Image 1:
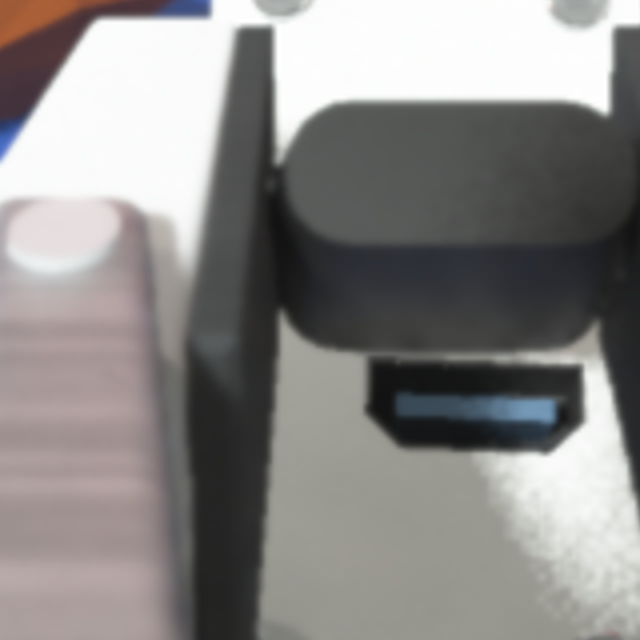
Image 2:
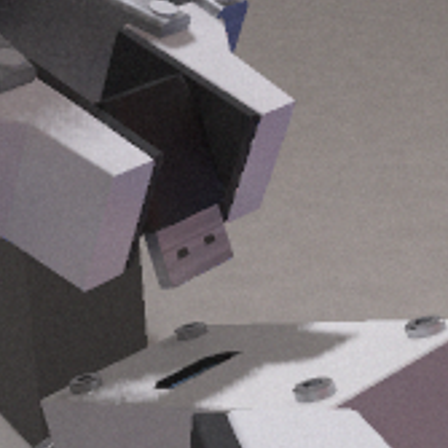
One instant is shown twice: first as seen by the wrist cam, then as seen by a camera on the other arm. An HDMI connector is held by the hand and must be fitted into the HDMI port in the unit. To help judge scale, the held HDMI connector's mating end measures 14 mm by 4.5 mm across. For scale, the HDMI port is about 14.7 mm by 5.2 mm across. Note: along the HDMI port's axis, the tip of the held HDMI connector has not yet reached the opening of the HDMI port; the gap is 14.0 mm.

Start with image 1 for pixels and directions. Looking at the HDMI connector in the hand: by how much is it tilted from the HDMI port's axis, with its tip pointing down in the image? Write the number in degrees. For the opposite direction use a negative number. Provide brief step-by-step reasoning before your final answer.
Tip at (432, 320)
20 mm back along its center line: (450, 225)
If it were straight, that would be at (443, 225)
The difference has a component of 0.0 px down in the image
At about 19.03 px/mm, that's 0.0 / 19.03 = 0.0 mm
Its tail end leans asin(0.0 / 20) = 0° that way
Answer: 0
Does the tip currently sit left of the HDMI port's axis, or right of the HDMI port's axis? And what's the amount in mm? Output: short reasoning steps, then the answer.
Tip at (432, 320), HDMI port at (475, 405)
Gap along the axis ≈ 14.0 mm
Pushed straight in, it lands at (426, 369)
Its miss has a component of 47.6 px left
Scale that way ≈ 14.16 px/mm
Offset = 47.6 / 14.16 = 3.4 mm
Answer: Left, 3.4 mm
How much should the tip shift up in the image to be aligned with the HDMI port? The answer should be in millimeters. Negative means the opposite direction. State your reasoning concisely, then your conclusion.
Tip at (432, 320), HDMI port at (475, 405)
Gap along the axis ≈ 14.0 mm
Pushed straight in, it lands at (426, 369)
Its miss has a component of 36.5 px up in the image
Scale that way ≈ 15.12 px/mm
Offset = 36.5 / 15.12 = 2.4 mm
Answer: -2.4
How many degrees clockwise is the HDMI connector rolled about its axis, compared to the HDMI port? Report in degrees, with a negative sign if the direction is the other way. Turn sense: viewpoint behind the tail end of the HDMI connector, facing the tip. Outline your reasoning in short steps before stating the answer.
Across its tip, its midline runs from (322, 319) to (542, 320)
Matched to the HDMI port, that would run from (322, 315) to (542, 325)
So it's rolled about 2° counterclockwise
Answer: -2
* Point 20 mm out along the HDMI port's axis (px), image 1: (492, 336)
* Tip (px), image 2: (193, 274)
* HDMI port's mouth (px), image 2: (193, 370)
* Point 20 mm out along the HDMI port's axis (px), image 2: (155, 243)
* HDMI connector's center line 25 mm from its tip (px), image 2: (144, 115)
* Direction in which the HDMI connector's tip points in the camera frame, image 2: [0.31, 0.95, 0.05]
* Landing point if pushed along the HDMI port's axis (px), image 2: (220, 362)
